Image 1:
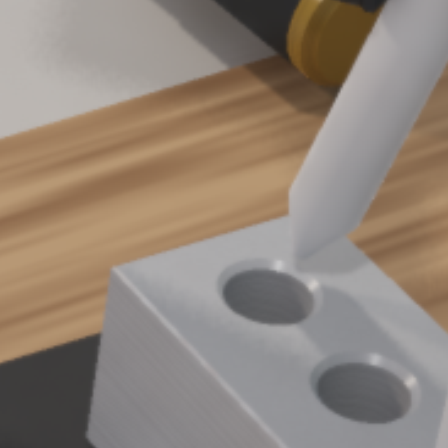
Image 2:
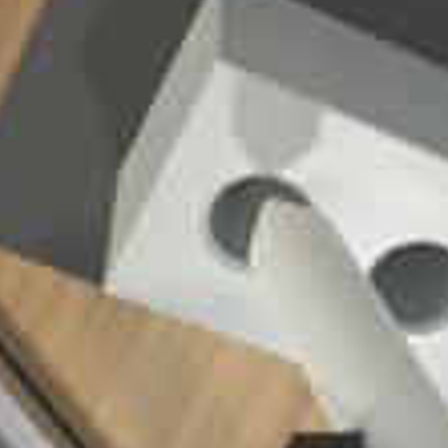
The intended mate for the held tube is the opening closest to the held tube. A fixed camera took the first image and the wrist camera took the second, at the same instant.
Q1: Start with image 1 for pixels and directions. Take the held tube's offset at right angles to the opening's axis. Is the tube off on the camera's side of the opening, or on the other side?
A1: the other side

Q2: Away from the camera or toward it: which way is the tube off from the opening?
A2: away

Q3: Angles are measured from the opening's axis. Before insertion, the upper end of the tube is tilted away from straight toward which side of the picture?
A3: Right

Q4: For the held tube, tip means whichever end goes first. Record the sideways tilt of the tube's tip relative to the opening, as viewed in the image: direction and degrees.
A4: Left, 12.8°

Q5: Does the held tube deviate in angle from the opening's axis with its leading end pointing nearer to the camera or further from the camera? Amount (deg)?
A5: Further, 6.0°

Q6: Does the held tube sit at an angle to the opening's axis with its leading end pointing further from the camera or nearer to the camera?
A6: Further

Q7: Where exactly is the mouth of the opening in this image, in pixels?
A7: (269, 291)

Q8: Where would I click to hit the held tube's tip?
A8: (300, 252)

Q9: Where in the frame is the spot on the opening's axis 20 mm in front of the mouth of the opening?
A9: (291, 170)

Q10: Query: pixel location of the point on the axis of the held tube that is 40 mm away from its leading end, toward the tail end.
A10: (413, 38)

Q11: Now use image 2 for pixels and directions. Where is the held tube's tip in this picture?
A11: (272, 208)

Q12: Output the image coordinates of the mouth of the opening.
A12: (260, 224)

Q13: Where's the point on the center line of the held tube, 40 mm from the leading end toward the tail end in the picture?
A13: (393, 423)

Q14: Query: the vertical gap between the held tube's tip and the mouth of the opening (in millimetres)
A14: 4.4 mm

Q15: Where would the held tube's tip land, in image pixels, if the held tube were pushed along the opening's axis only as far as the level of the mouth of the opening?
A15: (271, 189)

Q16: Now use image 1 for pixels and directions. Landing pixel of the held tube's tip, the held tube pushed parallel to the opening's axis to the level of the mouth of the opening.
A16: (295, 278)

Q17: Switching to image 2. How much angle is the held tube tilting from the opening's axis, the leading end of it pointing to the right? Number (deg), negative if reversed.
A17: -14.1

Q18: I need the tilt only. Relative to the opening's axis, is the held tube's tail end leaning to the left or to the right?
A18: Right
